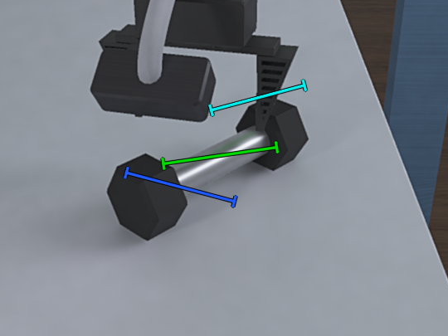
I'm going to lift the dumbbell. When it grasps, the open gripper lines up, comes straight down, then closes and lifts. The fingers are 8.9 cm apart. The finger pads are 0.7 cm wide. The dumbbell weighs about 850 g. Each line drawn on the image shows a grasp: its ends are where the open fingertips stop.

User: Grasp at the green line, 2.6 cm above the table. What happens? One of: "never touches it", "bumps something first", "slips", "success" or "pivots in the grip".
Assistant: bumps something first
